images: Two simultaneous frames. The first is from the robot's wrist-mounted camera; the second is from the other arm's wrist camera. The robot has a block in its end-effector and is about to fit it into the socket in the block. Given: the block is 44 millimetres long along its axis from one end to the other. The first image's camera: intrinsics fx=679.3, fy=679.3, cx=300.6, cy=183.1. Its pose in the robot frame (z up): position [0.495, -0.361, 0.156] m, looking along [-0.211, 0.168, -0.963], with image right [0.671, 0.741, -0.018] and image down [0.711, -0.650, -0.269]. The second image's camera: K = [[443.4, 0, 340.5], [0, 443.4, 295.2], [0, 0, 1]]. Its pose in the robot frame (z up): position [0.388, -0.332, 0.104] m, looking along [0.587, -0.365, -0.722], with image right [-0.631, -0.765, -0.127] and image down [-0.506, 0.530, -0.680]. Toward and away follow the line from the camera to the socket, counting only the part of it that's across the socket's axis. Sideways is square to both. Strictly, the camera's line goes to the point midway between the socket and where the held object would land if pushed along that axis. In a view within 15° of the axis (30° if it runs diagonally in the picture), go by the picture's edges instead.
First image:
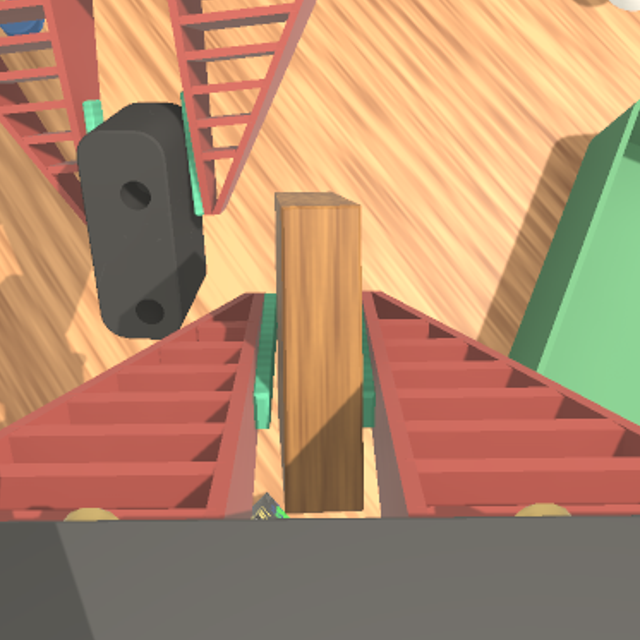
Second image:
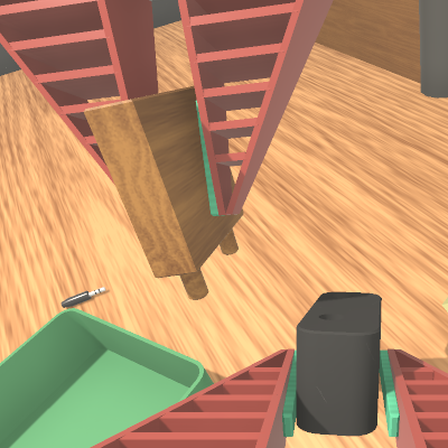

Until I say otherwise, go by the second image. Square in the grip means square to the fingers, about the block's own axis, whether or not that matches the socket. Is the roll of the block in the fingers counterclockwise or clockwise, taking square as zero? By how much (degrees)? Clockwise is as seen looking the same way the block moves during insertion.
0 degrees
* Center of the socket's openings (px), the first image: (142, 255)
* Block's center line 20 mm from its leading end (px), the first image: (309, 316)
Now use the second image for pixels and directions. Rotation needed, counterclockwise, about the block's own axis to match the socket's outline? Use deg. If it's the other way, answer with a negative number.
0
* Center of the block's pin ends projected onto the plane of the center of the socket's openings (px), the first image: (305, 274)
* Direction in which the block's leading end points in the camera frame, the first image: [-0.06, -0.04, 1.00]
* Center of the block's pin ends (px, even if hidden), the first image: (301, 292)
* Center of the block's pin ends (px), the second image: (216, 272)
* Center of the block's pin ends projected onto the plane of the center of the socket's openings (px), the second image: (217, 298)
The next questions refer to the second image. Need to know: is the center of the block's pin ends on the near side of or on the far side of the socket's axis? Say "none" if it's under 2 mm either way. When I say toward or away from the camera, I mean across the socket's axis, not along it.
Far side
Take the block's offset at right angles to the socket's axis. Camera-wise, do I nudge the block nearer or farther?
nearer
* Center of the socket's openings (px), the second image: (337, 305)
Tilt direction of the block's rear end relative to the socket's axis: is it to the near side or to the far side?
Near side
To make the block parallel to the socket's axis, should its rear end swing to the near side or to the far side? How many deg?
16 degrees to the far side
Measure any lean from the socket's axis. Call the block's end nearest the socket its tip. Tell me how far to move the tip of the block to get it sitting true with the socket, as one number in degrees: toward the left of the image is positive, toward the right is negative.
14°
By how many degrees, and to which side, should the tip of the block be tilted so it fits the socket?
14° to the left
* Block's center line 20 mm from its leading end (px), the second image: (191, 200)
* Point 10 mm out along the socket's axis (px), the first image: (125, 279)
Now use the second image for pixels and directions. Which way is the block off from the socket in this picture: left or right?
left
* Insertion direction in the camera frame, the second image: [-0.02, 0.98, 0.18]
